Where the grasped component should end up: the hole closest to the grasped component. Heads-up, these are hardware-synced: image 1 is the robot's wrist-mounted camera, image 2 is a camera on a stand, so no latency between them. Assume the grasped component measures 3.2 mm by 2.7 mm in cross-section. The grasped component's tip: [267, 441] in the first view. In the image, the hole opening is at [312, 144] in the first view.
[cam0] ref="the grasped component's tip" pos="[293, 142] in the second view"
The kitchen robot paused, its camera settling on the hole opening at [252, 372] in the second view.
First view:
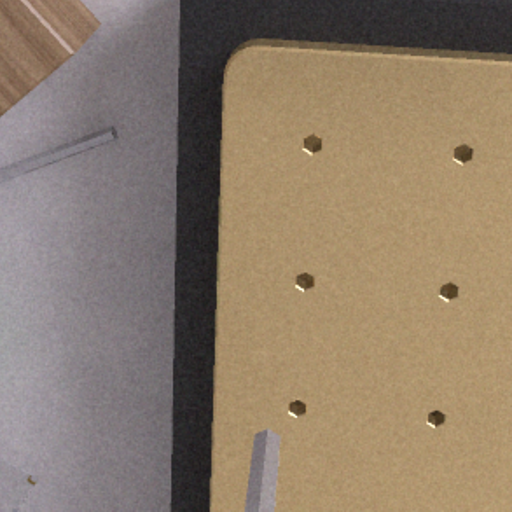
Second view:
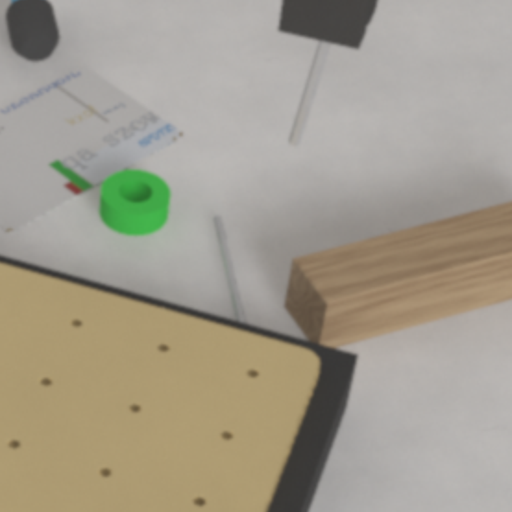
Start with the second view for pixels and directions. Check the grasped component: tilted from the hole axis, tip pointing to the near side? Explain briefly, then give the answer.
If it were straight, the grasped component would be seen about 51° from end-on
It's seen about 50° from end-on
Its rear end leans 51 - 50 = 1° to the near side, so its tip points to the far side
=> no
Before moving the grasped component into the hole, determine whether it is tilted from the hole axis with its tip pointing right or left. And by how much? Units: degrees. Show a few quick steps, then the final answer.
Tip at [293, 142]
30 mm back along its center line: [320, 58]
If it were straight, that would be at [309, 54]
The difference has a component of 11.5 px right
At about 3.91 px/mm, that's 11.5 / 3.91 = 2.9 mm
Its rear end leans asin(2.9 / 30) = 6° that way, so its tip points left
=> 6 deg left
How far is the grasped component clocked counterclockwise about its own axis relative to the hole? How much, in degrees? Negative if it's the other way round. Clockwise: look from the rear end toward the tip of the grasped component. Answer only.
0
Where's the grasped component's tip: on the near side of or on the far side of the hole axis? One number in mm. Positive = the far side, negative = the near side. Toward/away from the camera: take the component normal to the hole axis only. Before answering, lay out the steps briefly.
The second view: tip at [293, 142], hole at [252, 372]
The first view: tip at [267, 441], hole at [312, 144]
Let g be the gap along the axis, d the offset away from the second view's camera, and s the offset to the right in the second view
s ≈ 0.4 mm
In the second view it looks 63.8 mm out along the axis: 0.7 g + 0.71 d = 63.8
In the first view it looks -1.3 mm across the axis (right is positive): -0.98 d - 0.2 s = -1.3
Solving: g = 89.9 mm, d = 1.2 mm
=> 1.2
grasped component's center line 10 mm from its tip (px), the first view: [261, 494]
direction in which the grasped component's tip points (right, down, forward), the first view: [0.03, -0.20, 0.98]
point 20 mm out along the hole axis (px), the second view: [260, 326]
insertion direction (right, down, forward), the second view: [0.03, 0.72, 0.69]
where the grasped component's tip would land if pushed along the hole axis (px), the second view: [254, 370]
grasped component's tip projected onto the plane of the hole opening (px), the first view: [305, 142]
